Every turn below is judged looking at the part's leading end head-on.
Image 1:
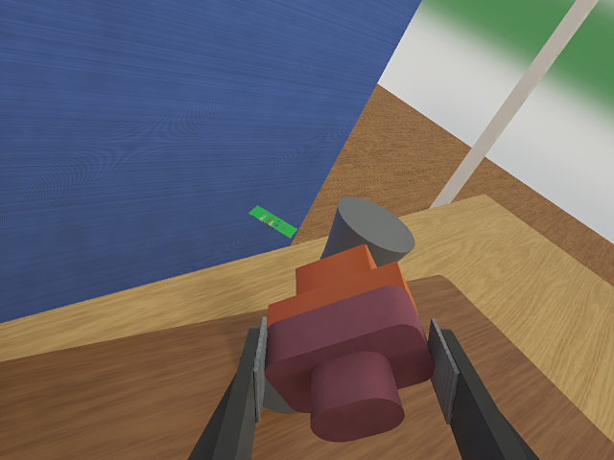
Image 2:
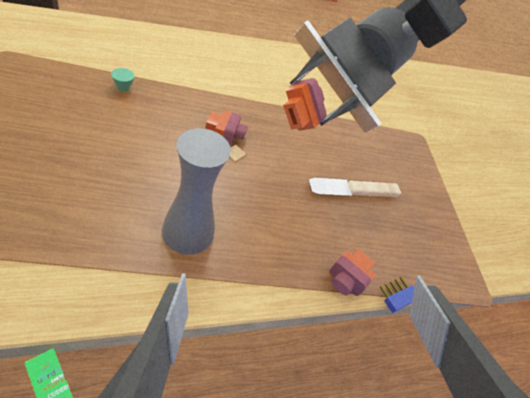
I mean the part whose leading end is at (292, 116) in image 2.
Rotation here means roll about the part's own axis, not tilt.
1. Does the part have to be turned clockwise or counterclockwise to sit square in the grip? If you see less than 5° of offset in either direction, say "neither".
Counterclockwise

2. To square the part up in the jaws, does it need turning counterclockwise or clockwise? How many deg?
24° counterclockwise

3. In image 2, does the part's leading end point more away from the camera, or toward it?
Toward
